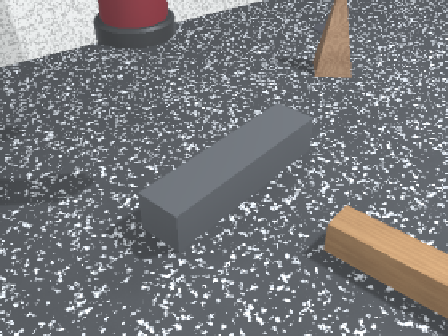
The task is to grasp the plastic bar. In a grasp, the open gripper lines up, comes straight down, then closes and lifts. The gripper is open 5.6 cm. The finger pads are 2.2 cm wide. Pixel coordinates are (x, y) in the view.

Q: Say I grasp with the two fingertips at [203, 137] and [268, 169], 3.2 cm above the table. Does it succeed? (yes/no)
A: no
